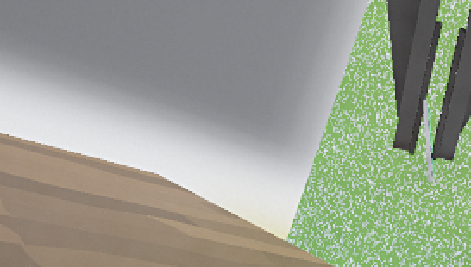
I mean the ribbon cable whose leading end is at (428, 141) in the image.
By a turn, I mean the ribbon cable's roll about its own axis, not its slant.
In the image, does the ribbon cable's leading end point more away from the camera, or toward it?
Toward
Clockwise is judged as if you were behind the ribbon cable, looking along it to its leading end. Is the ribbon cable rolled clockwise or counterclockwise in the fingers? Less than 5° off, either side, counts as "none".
Clockwise
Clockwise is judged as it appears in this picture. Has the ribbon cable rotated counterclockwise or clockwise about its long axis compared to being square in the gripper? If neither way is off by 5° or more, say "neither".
Counterclockwise
